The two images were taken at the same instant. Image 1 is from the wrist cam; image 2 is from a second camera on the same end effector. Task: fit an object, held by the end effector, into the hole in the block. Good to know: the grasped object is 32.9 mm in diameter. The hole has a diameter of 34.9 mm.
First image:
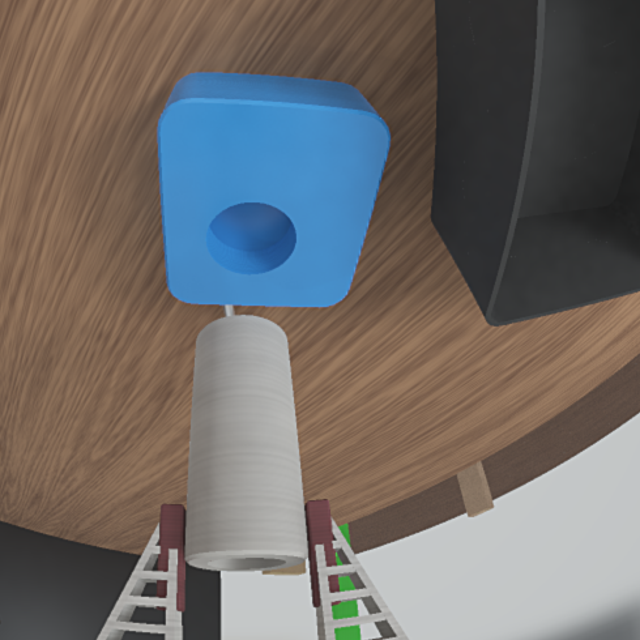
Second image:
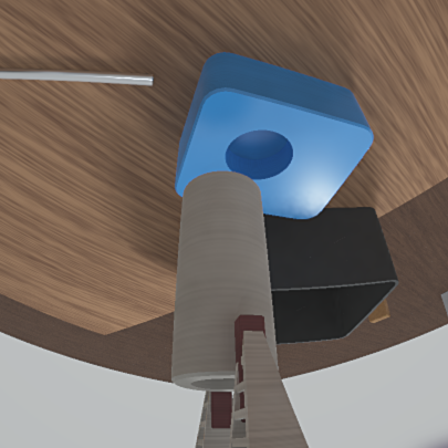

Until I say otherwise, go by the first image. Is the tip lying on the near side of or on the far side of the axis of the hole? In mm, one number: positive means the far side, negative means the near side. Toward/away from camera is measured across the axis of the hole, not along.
21
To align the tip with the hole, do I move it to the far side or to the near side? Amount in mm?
21 mm to the near side
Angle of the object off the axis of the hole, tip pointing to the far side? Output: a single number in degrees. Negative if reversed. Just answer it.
0
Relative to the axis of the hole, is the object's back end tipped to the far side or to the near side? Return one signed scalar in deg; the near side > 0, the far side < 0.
0
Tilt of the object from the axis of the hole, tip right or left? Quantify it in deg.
0 deg
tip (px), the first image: (241, 345)
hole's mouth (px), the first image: (251, 240)
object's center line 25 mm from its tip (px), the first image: (242, 406)
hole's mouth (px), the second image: (259, 156)
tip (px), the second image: (222, 198)
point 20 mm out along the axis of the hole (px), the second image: (263, 186)
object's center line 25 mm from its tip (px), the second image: (222, 248)
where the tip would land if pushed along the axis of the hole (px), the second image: (221, 143)
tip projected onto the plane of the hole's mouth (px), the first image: (240, 281)
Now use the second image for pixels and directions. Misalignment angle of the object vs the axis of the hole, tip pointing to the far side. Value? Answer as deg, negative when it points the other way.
0
